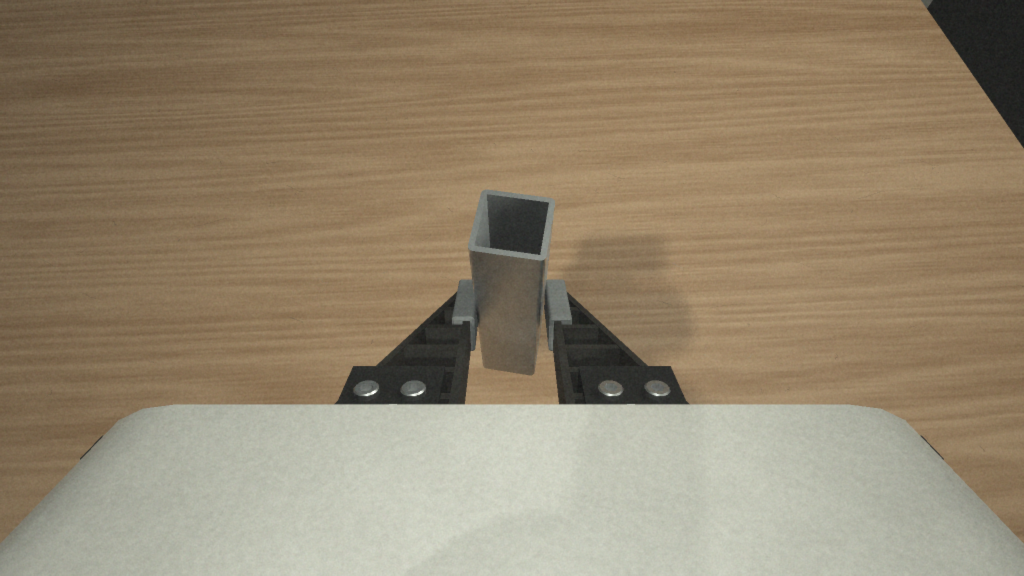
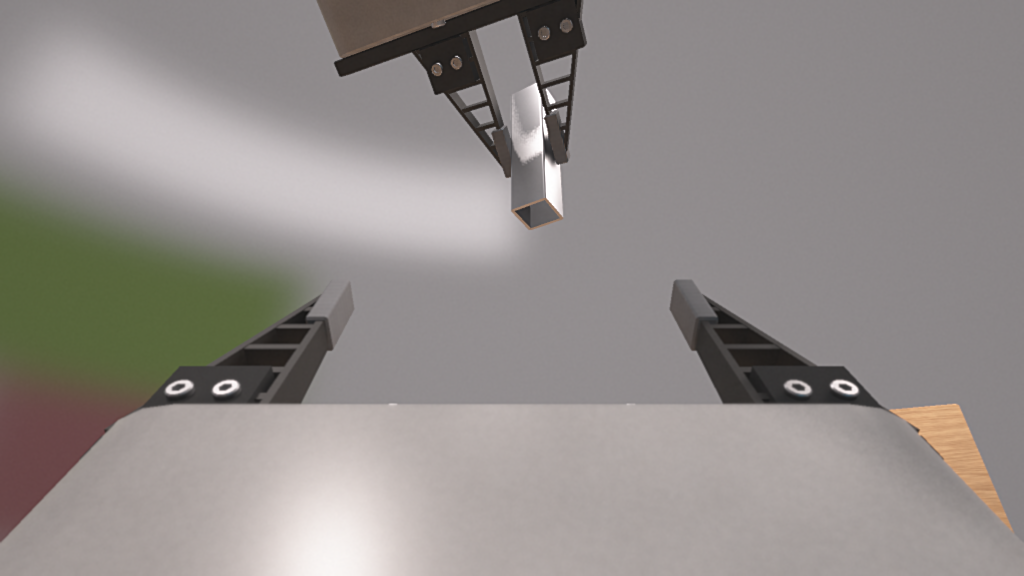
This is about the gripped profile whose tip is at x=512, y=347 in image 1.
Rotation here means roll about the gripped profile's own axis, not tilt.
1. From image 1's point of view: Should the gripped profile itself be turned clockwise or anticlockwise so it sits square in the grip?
Anticlockwise

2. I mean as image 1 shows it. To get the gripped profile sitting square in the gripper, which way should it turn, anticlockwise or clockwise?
Anticlockwise
